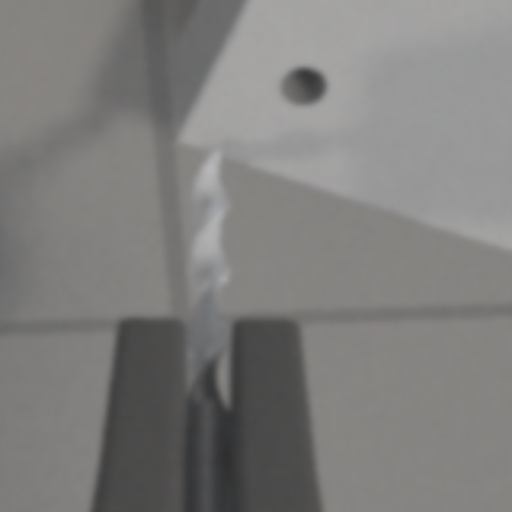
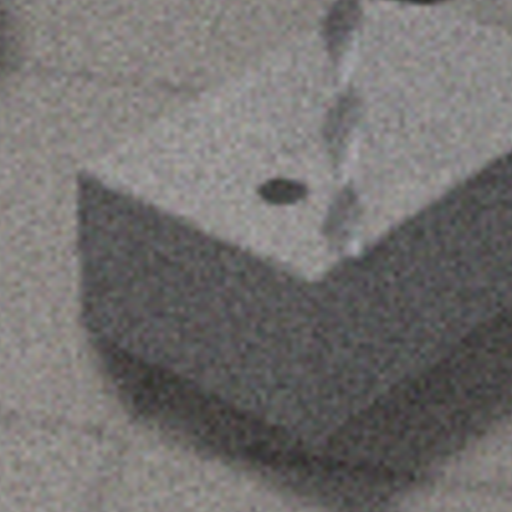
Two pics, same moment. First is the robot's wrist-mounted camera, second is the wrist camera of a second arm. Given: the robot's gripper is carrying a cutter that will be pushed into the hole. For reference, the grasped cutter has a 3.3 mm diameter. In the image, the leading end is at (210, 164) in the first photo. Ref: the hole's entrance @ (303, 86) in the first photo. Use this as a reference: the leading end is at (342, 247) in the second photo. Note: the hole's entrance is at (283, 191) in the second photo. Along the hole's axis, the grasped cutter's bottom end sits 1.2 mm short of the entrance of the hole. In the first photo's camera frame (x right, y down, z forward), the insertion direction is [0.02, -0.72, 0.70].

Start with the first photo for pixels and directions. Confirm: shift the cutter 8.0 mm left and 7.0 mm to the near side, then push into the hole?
No. That move goes the wrong way. Shift the cutter 8.0 mm right and 7.0 mm to the near side. Then push it straight in.
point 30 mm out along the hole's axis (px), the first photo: (314, 336)
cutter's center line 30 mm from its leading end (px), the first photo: (207, 417)
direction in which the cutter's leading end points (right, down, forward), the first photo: [0.02, -0.72, 0.70]
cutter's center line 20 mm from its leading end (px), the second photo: (341, 13)
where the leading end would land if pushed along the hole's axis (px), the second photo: (342, 260)
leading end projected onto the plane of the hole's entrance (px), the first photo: (210, 155)
